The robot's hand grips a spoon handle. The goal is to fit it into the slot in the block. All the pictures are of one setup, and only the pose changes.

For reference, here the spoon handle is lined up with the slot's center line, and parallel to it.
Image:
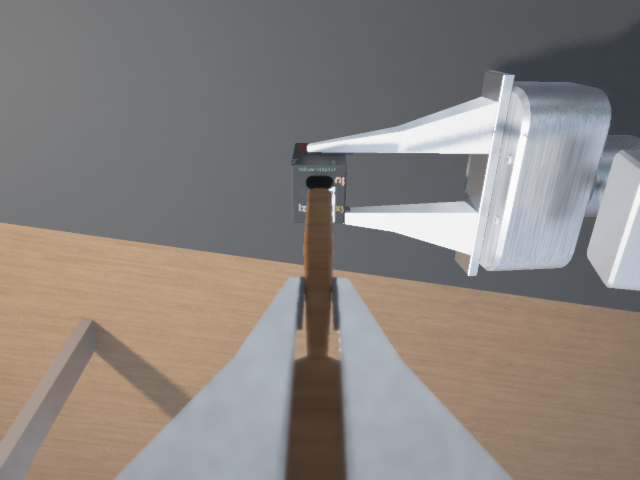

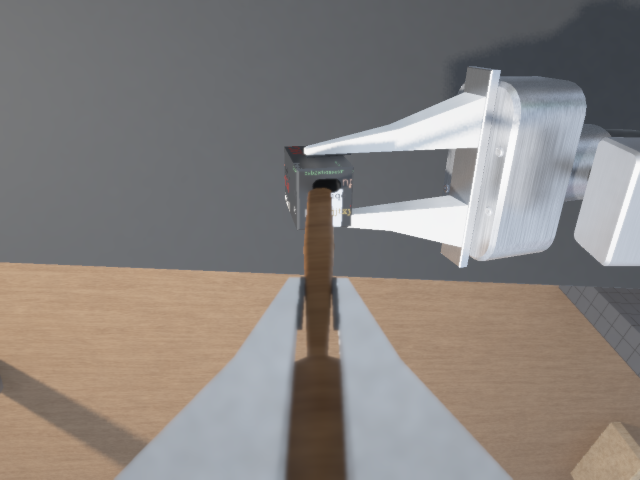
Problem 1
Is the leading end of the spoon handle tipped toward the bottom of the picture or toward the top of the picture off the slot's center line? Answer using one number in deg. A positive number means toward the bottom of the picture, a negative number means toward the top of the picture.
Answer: 0

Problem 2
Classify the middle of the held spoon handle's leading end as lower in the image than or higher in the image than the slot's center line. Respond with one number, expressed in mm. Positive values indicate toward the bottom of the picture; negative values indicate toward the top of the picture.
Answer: 1.5

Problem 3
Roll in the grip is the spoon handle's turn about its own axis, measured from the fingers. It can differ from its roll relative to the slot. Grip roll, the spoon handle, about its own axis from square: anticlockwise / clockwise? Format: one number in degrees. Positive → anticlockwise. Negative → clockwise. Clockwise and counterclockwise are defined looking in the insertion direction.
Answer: 6

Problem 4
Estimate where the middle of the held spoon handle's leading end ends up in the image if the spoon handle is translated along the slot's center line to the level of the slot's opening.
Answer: (318, 189)

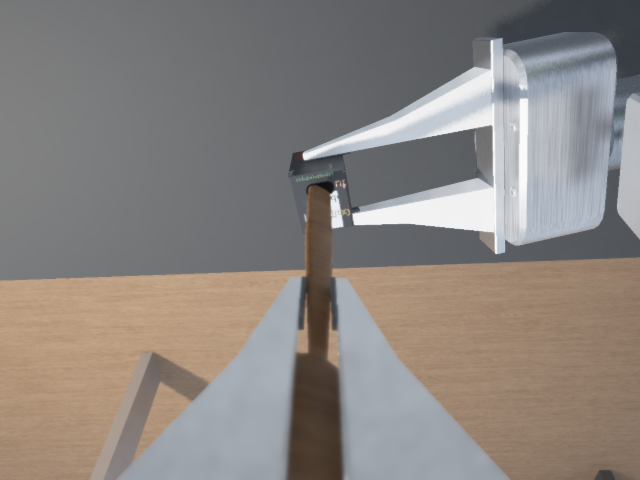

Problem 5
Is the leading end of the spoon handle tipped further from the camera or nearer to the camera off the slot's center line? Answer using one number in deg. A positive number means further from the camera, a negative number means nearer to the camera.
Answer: 0

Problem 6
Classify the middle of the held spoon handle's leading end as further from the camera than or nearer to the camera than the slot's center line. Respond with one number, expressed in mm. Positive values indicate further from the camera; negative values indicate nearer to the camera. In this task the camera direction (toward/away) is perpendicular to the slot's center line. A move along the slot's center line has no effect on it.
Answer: -1.6

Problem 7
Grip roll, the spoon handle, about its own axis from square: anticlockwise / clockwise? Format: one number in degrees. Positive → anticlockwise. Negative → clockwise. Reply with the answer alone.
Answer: -27

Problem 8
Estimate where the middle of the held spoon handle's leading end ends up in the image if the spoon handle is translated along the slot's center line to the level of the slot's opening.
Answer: (319, 186)

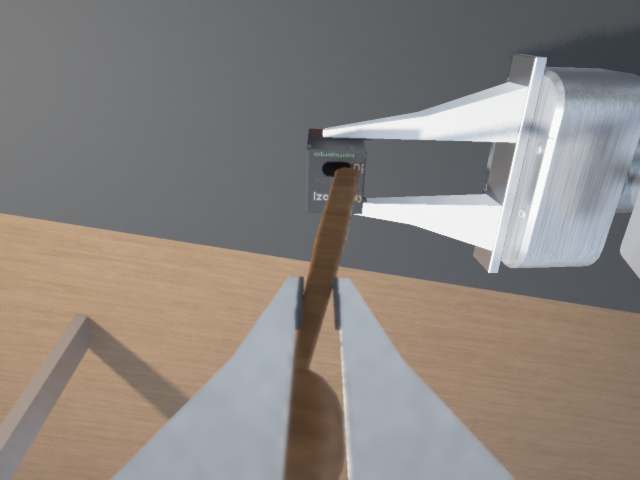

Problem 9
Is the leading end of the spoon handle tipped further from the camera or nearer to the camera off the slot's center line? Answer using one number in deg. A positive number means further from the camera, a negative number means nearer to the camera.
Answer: -6

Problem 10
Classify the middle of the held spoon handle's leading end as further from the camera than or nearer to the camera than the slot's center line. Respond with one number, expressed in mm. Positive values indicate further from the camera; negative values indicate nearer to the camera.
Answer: 1.1

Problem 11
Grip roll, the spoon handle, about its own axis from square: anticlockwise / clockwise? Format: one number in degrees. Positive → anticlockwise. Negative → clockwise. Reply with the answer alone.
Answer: 1

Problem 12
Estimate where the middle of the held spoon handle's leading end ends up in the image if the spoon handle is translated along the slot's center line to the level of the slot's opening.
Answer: (348, 169)
